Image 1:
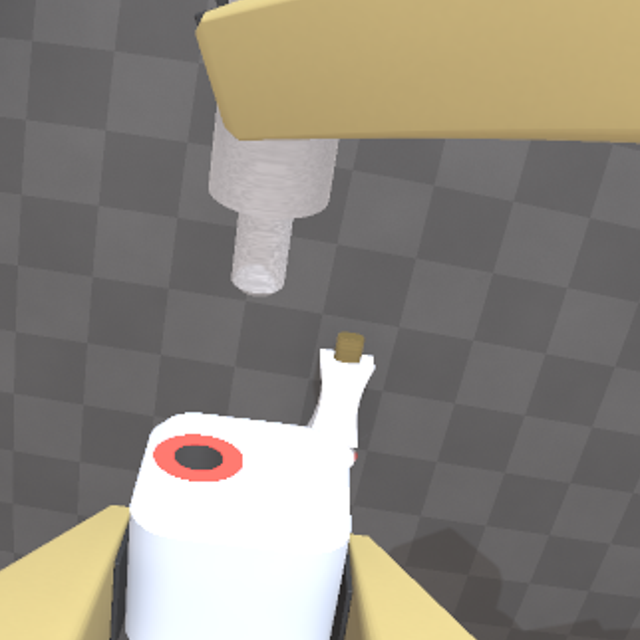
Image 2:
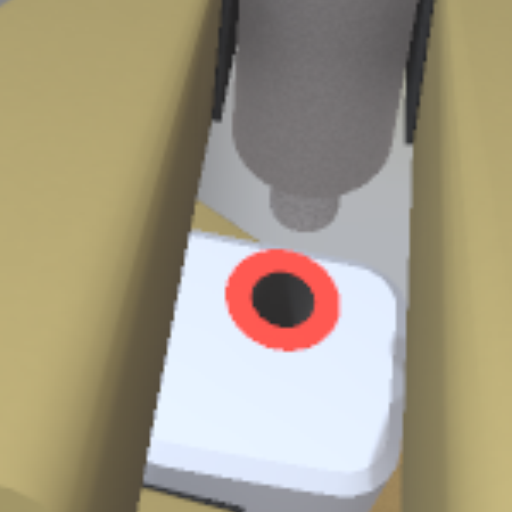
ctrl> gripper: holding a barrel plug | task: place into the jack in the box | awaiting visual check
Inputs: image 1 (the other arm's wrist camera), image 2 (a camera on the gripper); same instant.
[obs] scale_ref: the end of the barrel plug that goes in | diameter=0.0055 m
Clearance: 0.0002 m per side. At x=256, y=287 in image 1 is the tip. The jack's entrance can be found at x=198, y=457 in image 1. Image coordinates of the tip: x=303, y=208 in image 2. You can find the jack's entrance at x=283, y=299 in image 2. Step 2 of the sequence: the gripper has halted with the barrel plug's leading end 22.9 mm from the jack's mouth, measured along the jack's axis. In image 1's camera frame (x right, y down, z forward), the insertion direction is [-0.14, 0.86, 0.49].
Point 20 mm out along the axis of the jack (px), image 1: x=214, y=299
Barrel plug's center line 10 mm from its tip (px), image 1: x=267, y=201
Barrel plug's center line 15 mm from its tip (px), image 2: x=316, y=99
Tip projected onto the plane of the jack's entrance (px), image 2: x=255, y=337
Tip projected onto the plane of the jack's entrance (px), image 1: x=234, y=471
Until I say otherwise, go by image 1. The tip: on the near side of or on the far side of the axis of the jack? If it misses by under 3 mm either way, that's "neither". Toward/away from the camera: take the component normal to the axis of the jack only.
neither
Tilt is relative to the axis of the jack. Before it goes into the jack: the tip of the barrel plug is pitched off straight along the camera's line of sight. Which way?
Away from the lens
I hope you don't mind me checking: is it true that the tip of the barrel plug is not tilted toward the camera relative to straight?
Yes
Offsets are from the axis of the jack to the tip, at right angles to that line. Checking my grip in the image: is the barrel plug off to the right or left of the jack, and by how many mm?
Right, 4.3 mm
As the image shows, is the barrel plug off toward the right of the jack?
Yes
